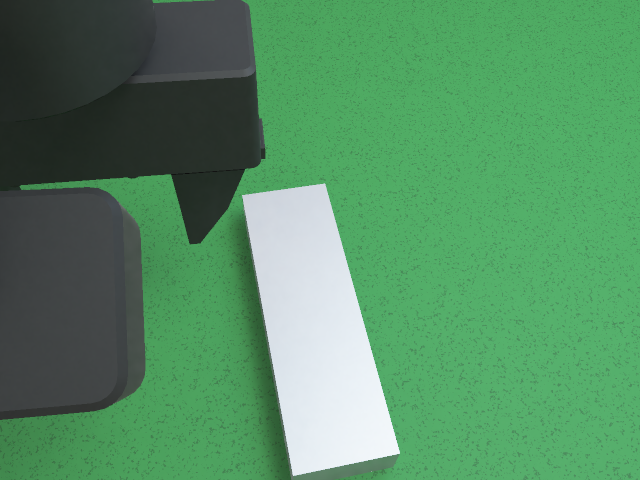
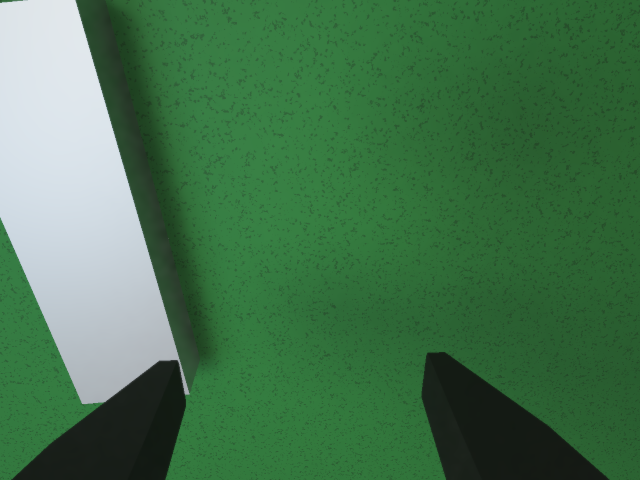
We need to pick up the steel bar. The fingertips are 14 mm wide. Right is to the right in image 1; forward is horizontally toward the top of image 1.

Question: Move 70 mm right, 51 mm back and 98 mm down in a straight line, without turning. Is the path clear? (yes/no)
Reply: no
